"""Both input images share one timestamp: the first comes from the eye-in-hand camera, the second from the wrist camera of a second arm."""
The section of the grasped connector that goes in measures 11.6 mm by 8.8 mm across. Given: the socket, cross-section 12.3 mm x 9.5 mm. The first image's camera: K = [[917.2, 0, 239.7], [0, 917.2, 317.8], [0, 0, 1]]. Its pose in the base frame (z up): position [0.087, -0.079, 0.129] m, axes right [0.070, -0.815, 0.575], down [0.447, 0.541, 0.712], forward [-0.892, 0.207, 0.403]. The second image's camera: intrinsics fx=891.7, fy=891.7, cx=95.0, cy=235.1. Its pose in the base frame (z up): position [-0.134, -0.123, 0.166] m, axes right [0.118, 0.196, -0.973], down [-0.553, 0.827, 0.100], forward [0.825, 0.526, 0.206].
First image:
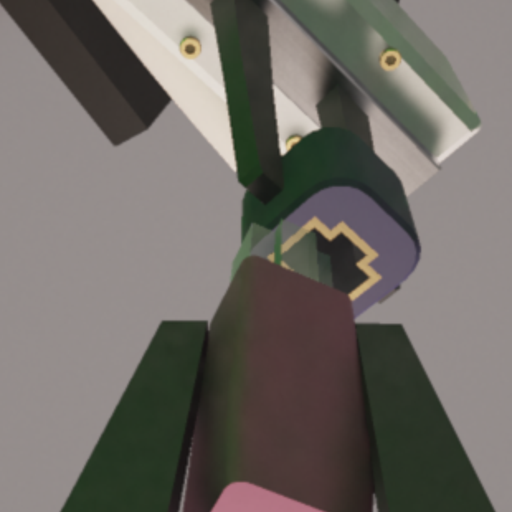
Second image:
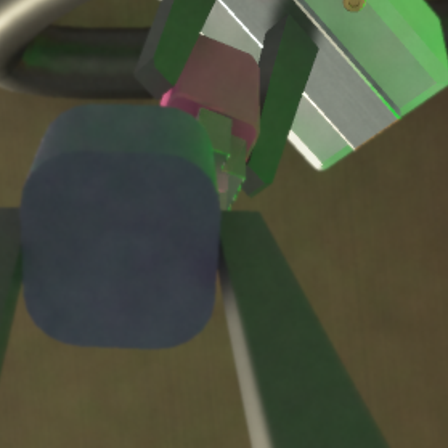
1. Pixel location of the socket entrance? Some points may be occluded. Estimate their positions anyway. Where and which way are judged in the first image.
[324, 267]

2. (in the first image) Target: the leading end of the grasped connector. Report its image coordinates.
[281, 258]

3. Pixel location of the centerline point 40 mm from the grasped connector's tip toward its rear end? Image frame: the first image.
[278, 439]

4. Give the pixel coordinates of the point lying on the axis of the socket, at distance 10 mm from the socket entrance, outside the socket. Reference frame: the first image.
[329, 305]

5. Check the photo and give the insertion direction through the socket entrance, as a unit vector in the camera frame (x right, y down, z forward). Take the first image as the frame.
[0.01, -0.58, 0.82]

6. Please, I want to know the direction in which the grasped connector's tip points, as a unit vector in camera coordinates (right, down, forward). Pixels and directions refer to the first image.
[0.05, -0.50, 0.86]

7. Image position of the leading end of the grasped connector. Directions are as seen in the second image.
[196, 183]

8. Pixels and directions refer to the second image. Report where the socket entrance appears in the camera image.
[125, 201]

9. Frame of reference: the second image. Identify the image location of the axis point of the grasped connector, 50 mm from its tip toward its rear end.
[211, 78]

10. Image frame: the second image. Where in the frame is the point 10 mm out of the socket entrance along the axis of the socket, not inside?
[128, 174]

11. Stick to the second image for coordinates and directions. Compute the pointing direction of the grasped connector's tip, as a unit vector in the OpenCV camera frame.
[-0.16, 0.44, -0.88]

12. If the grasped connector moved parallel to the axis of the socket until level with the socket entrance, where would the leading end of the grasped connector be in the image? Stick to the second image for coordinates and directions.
[198, 205]

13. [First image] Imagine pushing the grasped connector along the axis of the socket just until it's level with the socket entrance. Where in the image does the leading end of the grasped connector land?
[279, 229]

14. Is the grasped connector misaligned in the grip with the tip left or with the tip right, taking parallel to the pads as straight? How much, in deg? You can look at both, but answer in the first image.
0°

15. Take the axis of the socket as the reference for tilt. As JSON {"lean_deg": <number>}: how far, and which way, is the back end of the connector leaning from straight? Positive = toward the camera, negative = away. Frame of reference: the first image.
{"lean_deg": 5}

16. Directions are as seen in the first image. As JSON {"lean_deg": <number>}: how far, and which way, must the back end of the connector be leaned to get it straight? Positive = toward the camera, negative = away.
{"lean_deg": -5}

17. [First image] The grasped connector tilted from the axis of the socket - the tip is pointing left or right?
Right

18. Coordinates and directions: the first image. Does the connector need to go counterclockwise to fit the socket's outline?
No

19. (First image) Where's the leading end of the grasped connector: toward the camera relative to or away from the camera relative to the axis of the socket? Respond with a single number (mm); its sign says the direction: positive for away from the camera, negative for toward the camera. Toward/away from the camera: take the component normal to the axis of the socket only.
-7.2

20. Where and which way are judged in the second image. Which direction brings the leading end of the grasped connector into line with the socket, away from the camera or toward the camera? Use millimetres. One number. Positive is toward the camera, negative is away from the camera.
0.4

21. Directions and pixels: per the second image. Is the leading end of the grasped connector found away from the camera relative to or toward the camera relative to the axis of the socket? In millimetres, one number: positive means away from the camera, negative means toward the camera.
0.4
